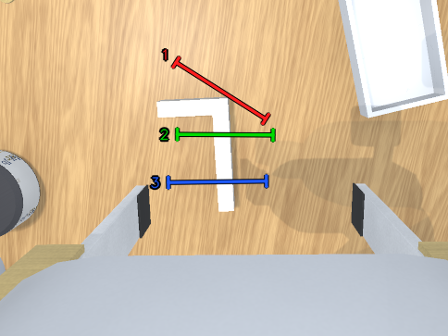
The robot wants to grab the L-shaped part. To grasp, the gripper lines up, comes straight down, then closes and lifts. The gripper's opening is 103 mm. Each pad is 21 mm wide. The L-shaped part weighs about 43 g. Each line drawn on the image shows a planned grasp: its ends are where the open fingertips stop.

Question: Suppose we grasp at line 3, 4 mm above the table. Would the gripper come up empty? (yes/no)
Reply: no
